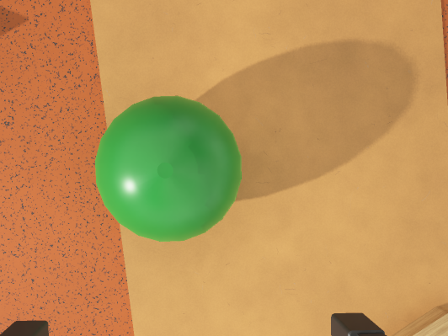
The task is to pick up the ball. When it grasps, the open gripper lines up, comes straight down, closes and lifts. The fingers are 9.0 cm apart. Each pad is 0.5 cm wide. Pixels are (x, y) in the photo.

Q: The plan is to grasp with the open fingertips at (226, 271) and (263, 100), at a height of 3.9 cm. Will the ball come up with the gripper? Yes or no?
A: No
